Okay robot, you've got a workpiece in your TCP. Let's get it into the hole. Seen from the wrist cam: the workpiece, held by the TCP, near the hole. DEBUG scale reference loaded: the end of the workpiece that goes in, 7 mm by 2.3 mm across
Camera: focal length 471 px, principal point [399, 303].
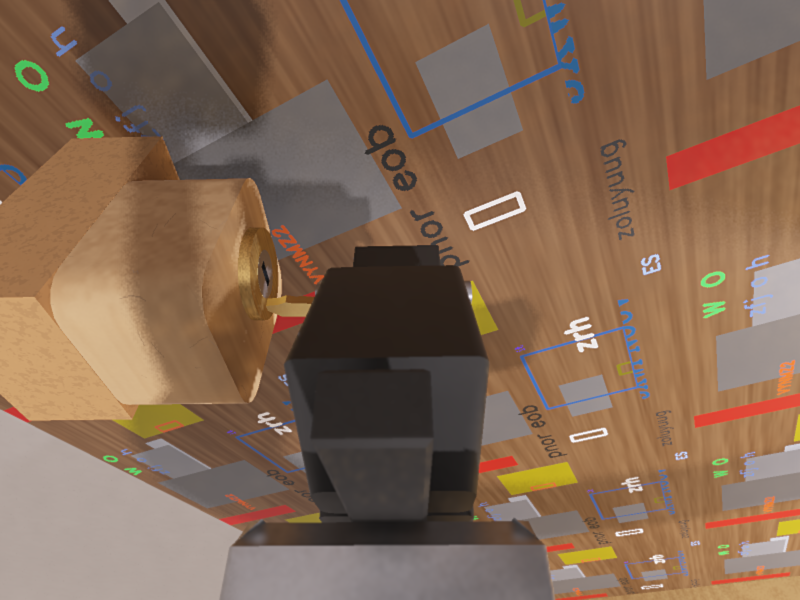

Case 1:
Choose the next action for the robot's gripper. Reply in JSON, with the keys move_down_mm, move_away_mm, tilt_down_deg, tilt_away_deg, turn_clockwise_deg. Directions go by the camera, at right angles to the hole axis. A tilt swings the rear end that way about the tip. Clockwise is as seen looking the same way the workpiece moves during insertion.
{"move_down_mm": -8.0, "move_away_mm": 8.1, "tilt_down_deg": -1, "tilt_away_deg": -1, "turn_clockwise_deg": 9}

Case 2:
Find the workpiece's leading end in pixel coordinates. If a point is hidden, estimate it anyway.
[267, 304]

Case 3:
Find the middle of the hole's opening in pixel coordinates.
[265, 274]

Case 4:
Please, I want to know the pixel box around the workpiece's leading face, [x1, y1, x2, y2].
[266, 298, 269, 310]

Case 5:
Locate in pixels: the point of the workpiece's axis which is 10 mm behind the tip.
[307, 304]

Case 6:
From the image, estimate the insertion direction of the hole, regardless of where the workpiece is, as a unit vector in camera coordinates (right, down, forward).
[-1.00, 0.02, 0.02]

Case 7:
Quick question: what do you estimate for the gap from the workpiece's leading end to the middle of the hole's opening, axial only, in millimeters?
2.8 mm

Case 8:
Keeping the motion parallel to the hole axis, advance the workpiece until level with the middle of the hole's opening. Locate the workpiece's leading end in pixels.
[256, 305]
